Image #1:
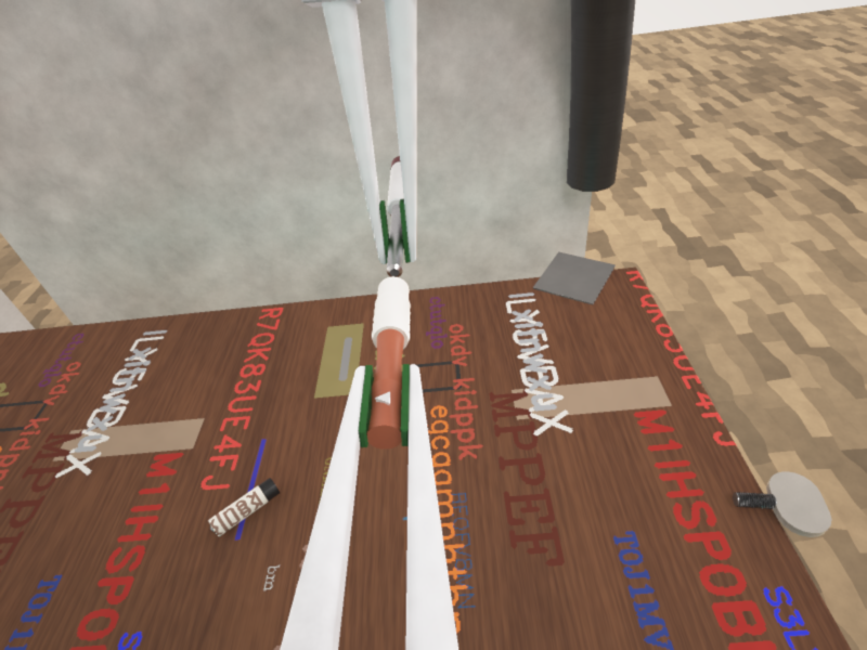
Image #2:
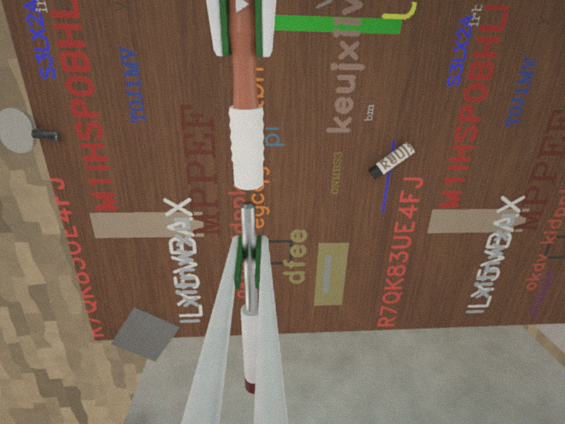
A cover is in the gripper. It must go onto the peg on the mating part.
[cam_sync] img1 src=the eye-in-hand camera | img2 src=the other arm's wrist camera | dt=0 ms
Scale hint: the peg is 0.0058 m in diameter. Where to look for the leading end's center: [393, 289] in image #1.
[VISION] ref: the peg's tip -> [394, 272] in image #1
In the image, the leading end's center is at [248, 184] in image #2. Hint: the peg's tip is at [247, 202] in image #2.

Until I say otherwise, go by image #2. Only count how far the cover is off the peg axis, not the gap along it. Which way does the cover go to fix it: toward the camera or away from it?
Toward the camera, 3 mm.
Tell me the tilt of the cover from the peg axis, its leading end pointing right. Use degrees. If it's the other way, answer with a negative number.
0
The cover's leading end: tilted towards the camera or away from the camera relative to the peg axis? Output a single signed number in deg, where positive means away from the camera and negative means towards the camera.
0
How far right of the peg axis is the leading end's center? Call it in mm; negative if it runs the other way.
1
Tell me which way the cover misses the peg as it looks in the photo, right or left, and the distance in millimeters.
Right, 1 millimeter
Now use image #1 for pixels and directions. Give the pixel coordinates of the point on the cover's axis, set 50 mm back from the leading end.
[387, 388]
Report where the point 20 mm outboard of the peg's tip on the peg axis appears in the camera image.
[392, 304]
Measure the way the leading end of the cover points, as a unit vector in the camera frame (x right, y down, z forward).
[-0.03, -0.60, 0.80]
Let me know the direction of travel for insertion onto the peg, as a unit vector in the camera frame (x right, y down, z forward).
[-0.03, -0.60, 0.80]
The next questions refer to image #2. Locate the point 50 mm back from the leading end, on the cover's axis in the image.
[243, 35]
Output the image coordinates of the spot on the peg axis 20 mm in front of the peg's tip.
[245, 152]
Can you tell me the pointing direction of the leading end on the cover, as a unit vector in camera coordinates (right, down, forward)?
[-0.02, 0.88, 0.48]
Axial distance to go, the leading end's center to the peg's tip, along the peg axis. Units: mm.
6 mm
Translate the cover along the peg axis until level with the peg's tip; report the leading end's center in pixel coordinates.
[249, 199]
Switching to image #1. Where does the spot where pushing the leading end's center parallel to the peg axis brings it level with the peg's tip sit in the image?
[394, 280]
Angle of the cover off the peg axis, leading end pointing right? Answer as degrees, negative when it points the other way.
0
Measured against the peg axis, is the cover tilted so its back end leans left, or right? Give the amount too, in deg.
0°
